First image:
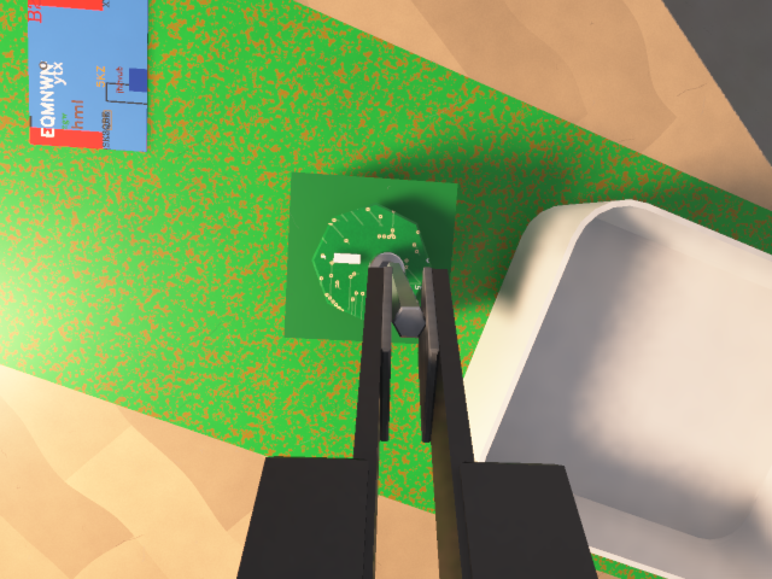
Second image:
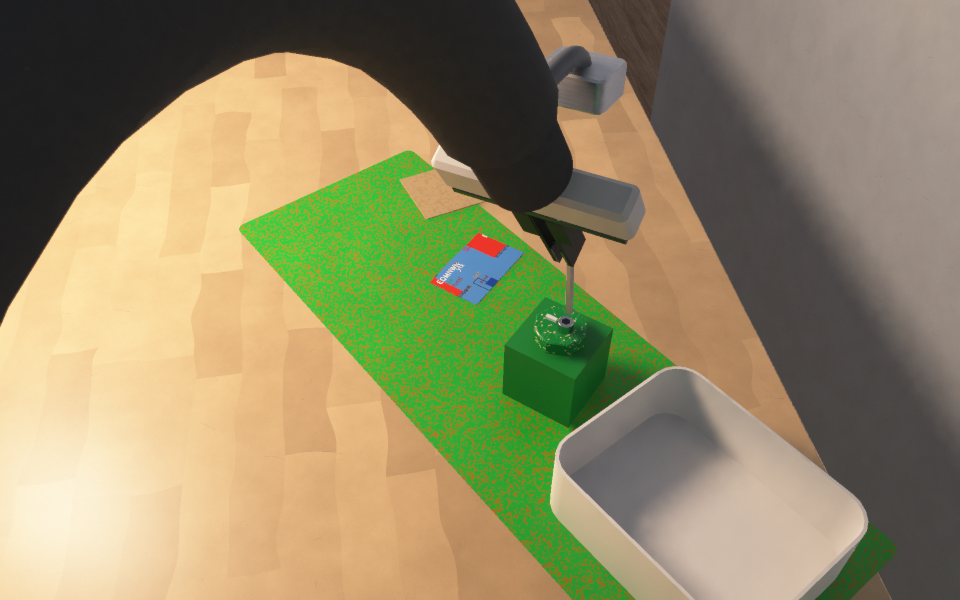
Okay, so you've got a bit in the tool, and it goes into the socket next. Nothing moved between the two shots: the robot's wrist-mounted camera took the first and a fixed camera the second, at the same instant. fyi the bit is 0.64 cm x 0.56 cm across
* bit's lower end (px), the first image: (393, 270)
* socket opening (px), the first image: (387, 270)
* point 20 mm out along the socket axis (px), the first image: (392, 275)
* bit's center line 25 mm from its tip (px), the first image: (396, 280)
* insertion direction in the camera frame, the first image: [-0.07, -0.12, 0.99]
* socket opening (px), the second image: (566, 321)
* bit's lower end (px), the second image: (569, 312)
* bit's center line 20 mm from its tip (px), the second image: (569, 293)
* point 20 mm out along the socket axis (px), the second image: (568, 303)
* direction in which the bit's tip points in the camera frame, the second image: [0.06, 0.70, 0.71]
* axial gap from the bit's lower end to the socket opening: 10.8 mm
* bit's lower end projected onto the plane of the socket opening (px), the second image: (567, 321)
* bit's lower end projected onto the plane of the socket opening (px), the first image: (390, 268)

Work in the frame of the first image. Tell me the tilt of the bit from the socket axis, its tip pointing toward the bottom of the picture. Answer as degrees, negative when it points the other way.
-1

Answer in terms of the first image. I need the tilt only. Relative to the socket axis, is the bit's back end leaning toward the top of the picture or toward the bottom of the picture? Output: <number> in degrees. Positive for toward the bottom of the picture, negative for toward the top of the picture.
1

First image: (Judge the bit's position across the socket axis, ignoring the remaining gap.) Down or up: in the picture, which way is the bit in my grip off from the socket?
up

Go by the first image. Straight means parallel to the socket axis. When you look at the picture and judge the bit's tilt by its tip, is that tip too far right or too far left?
The tip is too far right.

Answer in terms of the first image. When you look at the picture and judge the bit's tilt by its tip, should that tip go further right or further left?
The tip should go further left.
